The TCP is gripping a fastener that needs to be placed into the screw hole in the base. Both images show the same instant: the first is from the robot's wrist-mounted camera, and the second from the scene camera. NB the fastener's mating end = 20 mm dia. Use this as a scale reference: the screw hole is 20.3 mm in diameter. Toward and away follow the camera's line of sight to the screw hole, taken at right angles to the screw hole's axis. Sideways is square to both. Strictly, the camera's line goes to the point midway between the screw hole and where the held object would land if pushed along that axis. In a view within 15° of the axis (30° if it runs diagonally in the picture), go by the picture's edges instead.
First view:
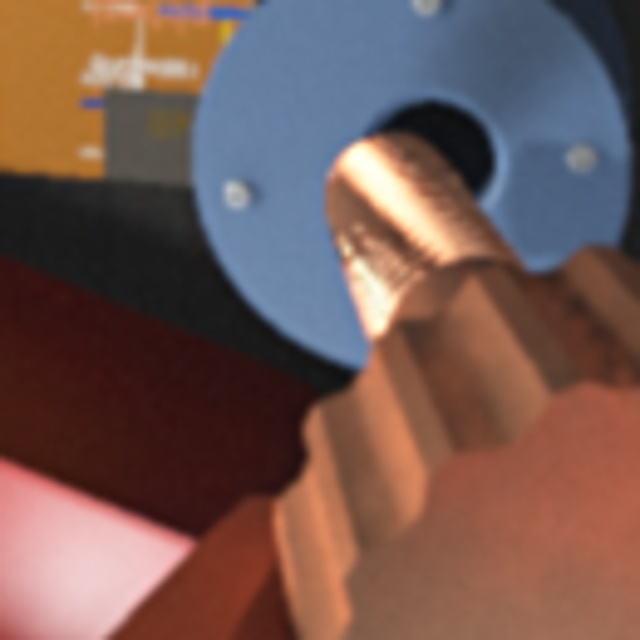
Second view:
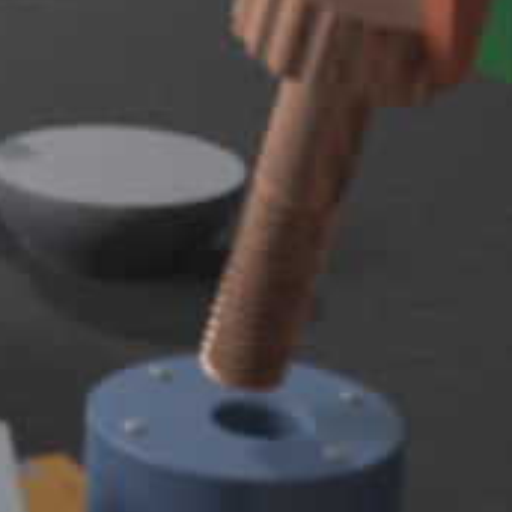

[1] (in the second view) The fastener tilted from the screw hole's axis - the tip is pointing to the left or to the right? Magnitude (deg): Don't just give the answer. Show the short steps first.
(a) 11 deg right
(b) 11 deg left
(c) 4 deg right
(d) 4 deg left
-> Tip at [243, 368]
50 mm back along its center line: [298, 192]
If it were straight, that would be at [253, 158]
The difference has a component of 45.9 px to the right
At about 4.64 px/mm, that's 45.9 / 4.64 = 9.9 mm
Its back end leans asin(9.9 / 50) = 11° that way, so its tip points to the left
Answer: b
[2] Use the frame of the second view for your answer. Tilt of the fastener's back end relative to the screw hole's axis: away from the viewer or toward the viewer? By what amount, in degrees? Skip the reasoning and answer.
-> toward, 16 deg
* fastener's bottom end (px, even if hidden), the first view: [387, 195]
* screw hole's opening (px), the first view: [432, 164]
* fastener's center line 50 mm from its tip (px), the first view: [462, 329]
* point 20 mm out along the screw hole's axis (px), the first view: [411, 201]
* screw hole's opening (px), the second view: [261, 418]
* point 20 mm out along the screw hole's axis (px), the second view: [266, 336]
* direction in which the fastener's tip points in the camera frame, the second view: [-0.14, 0.85, 0.51]
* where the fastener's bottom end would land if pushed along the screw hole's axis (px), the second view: [240, 412]
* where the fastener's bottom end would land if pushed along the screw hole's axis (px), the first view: [400, 175]
